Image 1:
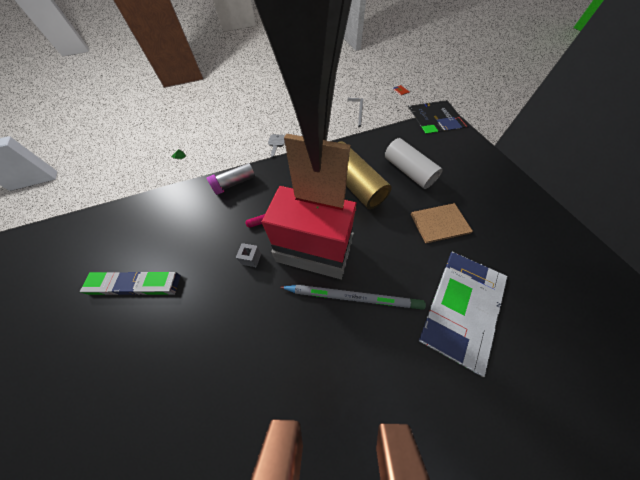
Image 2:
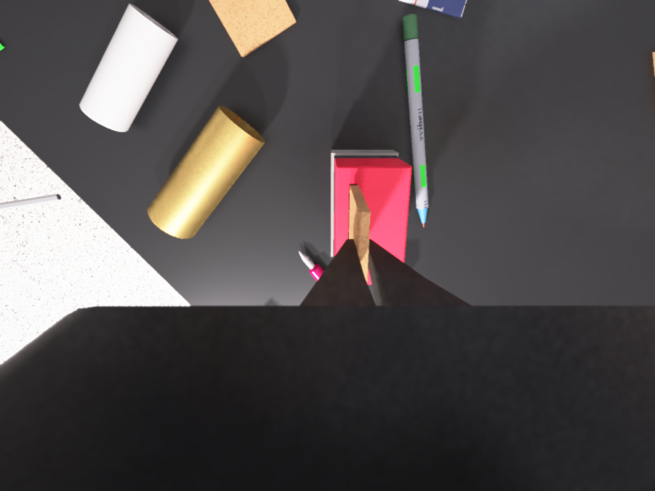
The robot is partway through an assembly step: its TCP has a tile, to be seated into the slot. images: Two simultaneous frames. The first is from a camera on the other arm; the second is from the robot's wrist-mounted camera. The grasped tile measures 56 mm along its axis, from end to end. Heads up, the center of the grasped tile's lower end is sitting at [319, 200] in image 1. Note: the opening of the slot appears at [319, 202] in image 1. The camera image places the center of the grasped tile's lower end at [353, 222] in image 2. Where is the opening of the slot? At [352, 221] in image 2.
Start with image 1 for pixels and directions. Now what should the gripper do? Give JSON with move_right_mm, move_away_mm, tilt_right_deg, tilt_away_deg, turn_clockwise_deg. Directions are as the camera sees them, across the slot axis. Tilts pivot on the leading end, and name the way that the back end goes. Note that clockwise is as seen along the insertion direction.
{"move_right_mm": 0.1, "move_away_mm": 0.0, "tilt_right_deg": 0, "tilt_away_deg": 0, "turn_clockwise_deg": 0}
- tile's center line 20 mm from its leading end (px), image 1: [318, 183]
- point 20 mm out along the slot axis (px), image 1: [318, 185]
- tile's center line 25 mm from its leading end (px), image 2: [356, 237]
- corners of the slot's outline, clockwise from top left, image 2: [349, 183], [358, 183], [356, 255], [347, 255]
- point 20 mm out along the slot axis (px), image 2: [355, 232]
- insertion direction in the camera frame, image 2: [0.00, -0.34, 0.94]
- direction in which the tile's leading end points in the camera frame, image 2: [0.00, -0.34, 0.94]
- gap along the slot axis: 0.0029 m
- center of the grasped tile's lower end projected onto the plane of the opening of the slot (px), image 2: [352, 221]
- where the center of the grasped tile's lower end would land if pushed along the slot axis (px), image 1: [319, 202]

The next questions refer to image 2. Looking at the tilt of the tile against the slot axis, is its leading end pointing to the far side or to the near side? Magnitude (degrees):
0.0 deg
